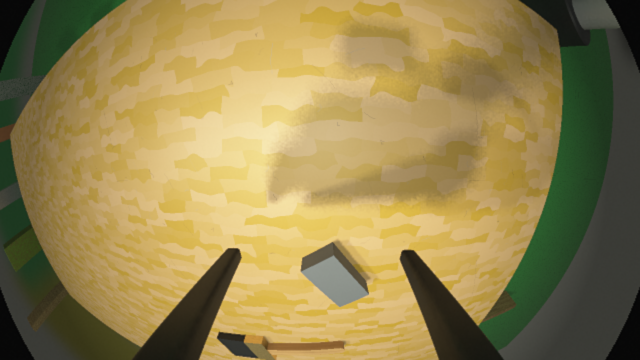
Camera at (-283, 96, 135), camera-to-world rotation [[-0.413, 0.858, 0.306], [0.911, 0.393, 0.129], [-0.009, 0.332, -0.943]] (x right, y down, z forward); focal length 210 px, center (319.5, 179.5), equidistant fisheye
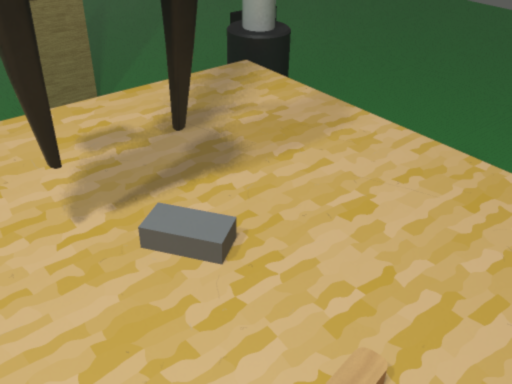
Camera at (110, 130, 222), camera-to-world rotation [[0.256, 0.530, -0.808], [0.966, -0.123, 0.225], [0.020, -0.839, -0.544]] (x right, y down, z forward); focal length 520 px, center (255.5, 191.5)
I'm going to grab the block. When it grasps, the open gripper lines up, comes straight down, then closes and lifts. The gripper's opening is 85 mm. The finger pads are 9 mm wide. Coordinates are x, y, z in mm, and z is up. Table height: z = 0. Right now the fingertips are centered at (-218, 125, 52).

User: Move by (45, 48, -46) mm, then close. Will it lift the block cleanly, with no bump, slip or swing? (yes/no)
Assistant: yes
